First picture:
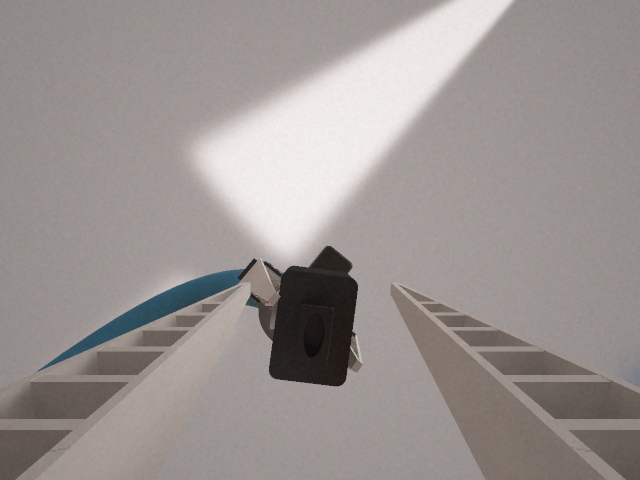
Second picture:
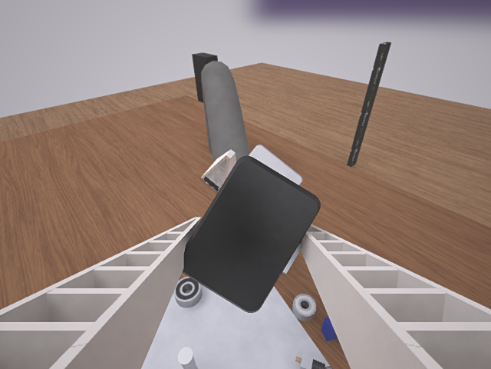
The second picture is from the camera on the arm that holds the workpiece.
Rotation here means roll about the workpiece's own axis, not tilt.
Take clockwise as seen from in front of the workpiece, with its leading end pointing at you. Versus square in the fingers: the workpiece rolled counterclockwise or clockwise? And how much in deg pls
counterclockwise, 31 degrees

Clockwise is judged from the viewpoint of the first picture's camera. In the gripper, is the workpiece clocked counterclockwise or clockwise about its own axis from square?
counterclockwise

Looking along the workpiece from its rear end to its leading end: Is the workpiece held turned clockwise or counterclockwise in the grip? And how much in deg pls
clockwise, 31 degrees

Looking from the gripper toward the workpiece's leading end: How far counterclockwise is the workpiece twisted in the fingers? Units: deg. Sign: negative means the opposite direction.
-31
